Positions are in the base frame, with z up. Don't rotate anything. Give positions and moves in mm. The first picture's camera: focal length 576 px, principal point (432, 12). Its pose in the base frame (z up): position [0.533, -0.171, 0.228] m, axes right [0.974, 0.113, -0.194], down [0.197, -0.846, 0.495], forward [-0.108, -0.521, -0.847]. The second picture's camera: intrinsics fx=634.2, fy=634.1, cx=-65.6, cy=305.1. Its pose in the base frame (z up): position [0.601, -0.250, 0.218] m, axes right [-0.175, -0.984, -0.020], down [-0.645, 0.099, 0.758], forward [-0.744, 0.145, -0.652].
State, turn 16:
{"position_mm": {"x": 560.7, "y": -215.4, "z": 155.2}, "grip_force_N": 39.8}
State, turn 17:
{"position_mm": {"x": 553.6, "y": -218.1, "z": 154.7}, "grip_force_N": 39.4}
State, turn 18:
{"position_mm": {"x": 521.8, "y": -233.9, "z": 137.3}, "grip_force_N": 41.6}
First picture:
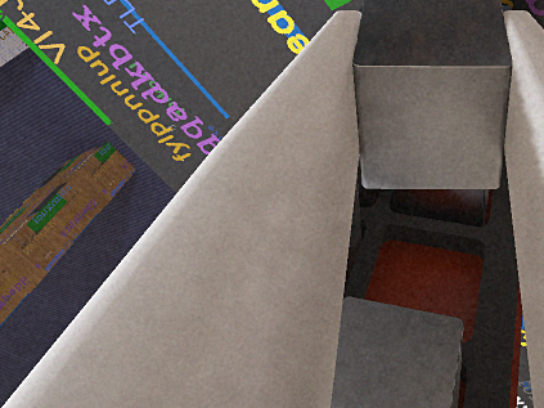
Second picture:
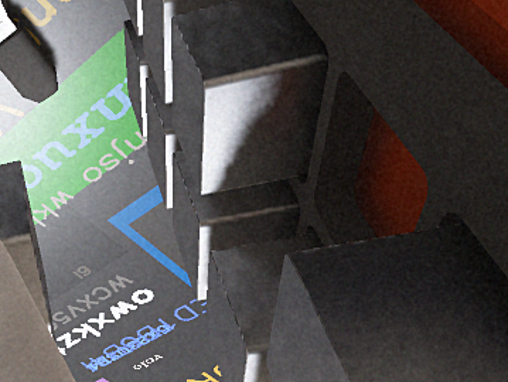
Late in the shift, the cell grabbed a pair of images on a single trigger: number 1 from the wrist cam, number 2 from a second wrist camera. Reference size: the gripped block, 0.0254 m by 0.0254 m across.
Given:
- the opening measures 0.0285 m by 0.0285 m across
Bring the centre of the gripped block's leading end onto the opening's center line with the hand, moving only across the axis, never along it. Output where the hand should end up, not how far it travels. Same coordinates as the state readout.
{"x": 519.5, "y": -234.1, "z": 133.8}

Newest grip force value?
41.6 N

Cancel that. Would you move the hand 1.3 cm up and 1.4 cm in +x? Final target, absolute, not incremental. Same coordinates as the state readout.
{"x": 535.8, "y": -233.9, "z": 150.3}
